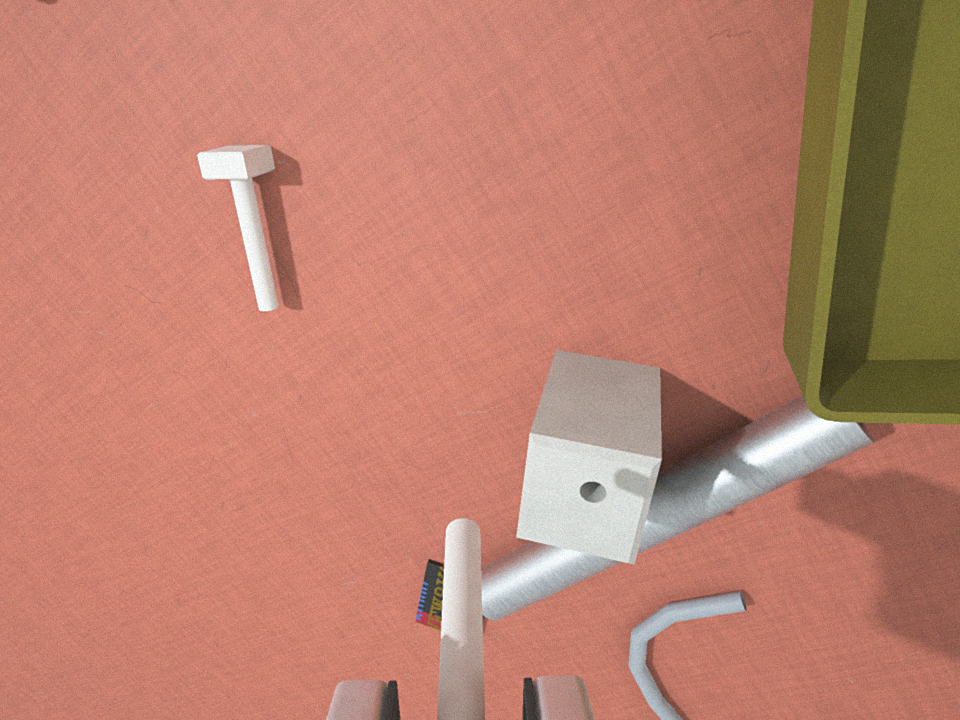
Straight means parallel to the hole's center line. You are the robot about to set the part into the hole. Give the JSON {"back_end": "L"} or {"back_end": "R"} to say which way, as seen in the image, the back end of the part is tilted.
{"back_end": "R"}
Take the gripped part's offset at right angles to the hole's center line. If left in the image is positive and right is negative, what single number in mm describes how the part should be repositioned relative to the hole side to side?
-21.0 mm
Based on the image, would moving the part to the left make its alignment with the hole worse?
Yes
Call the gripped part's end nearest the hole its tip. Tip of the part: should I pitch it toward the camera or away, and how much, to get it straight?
Toward, 5°
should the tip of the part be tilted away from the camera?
no
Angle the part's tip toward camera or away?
toward
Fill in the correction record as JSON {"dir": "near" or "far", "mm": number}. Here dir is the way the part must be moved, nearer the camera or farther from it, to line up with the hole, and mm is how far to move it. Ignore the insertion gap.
{"dir": "far", "mm": 14.4}
